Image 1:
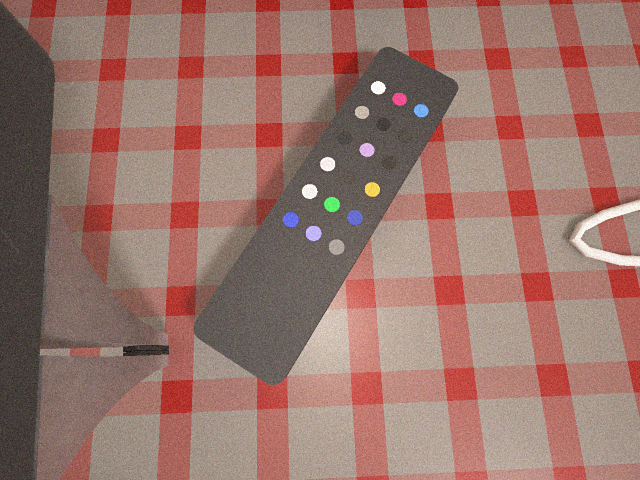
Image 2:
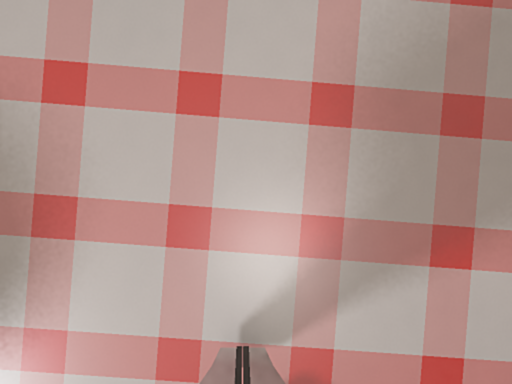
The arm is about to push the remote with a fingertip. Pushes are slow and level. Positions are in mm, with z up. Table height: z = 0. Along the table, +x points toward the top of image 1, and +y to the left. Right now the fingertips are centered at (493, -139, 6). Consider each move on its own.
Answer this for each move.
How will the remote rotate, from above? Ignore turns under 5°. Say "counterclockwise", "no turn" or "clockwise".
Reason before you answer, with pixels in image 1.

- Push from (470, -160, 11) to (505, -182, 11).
Center of mass: (335, 204)
Path: (204, 408) to (259, 322)
The line of the push goes through the center of mass.
That leaves almost no lever to turn it.
Answer: no turn

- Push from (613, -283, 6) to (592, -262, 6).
Center of mass: (335, 204)
Path: (463, 111) to (425, 148)
Looking along the push, its line passes 10 mm left of the center of mass.
The fingertip meets that side 76° from head-on, so it slides along it, and the force ends up near the center of mass.
Answer: no turn

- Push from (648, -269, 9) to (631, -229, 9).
Center of mass: (335, 204)
Path: (432, 50) to (359, 77)
Looking along the push, its line passes 59 mm right of the center of mass.
Pushing on the right turns it counterclockwise.
Answer: counterclockwise

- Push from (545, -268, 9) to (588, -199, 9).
Center of mass: (335, 204)
Path: (447, 236) to (300, 152)
Looking along the push, its line passes 14 mm right of the center of mass.
Pushing on the right turns it counterclockwise.
Answer: counterclockwise

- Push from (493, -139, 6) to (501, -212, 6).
Center of mass: (335, 204)
Path: (162, 350) to (326, 331)
Looking along the push, its line passes 59 mm right of the center of mass.
Pushing on the right turns it counterclockwise.
Answer: counterclockwise

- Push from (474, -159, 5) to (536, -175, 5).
Center of mass: (335, 204)
Path: (206, 395) to (249, 257)
Looking along the push, its line passes 33 mm left of the center of mass.
Pushing on the left turns it clockwise.
Answer: clockwise
